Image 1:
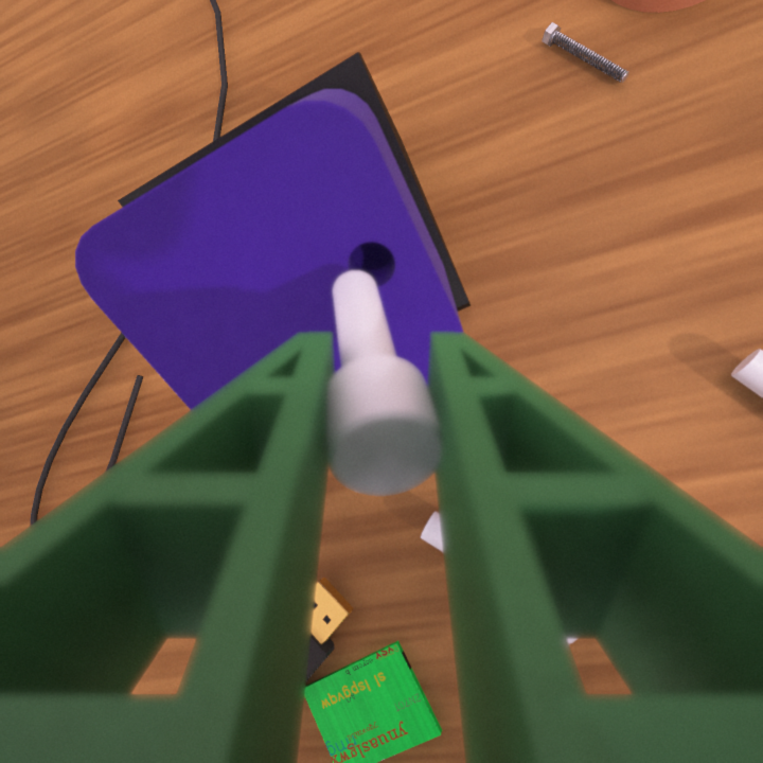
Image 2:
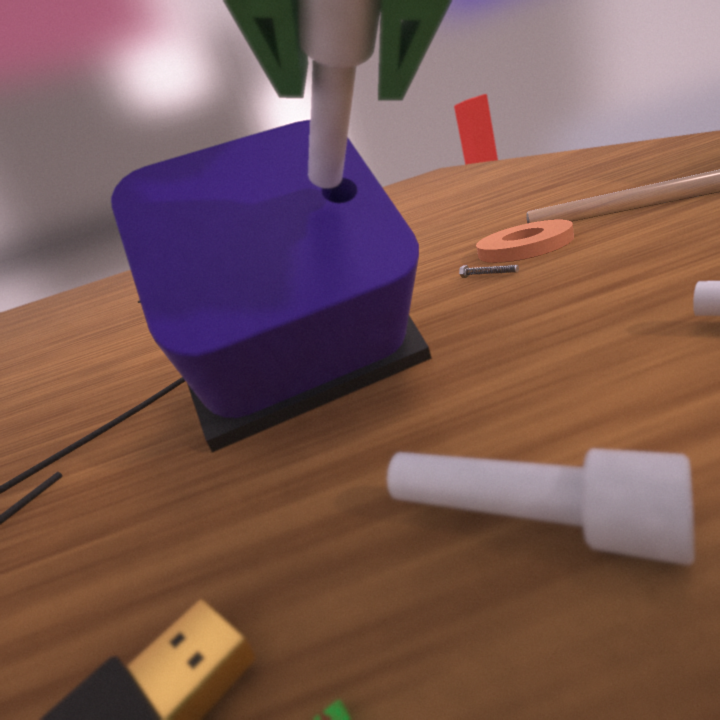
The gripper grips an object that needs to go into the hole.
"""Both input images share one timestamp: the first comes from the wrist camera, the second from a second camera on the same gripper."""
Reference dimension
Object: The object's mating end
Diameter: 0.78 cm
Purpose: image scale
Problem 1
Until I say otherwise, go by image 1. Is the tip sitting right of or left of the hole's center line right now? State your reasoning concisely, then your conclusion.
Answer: Tip at (354, 291), hole at (371, 265)
Gap along the axis ≈ 6.5 mm
Pushed straight in, it lands at (356, 277)
Its miss has a component of 14.1 px left
Scale that way ≈ 5.38 px/mm
Offset = 14.1 / 5.38 = 2.6 mm
So: left
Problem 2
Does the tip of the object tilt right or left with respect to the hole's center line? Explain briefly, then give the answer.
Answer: Tip at (354, 291)
30 mm back along its center line: (375, 396)
If it were straight, that would be at (344, 385)
The difference has a component of 32.6 px right
At about 7.87 px/mm, that's 32.6 / 7.87 = 4.1 mm
Its back end leans asin(4.1 / 30) = 8° that way, so its tip points left
So: left
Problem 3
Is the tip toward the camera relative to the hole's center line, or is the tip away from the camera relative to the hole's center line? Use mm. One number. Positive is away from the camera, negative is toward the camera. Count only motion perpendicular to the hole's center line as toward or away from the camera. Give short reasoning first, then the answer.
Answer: Image 1: tip at (354, 291), hole at (371, 265)
Image 2: tip at (325, 174), hole at (339, 190)
Let g be the gap along the axis, d the offset away from image 1's camera, and s the offset to the right in image 1
s ≈ -2.6 mm
In image 1 it looks 4.6 mm out along the axis: 0.34 g + 0.94 d + 0.04 s = 4.6
In image 2 it looks 3.4 mm out along the axis: 0.74 g - 0.66 d - 0.12 s = 3.4
Solving: g = 6.5 mm, d = 2.6 mm
So: 2.6
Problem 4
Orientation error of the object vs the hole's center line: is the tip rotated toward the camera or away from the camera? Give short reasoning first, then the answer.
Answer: If it were straight, the object would be seen about 23° from end-on
It's seen about 27° from end-on
Its back end leans 27 - 23 = 4° away from the camera, so its tip points toward the camera
So: toward
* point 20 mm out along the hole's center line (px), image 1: (369, 311)
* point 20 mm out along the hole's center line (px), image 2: (335, 113)
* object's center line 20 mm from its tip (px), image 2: (331, 95)
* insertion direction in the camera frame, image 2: [0.00, 0.46, 0.89]
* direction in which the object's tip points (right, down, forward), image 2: [-0.13, 0.39, 0.91]
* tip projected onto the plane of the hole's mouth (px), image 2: (327, 196)
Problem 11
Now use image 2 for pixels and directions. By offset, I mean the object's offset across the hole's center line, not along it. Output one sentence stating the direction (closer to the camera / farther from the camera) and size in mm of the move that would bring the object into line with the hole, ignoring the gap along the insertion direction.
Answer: Move it 2.0 mm farther from the camera.
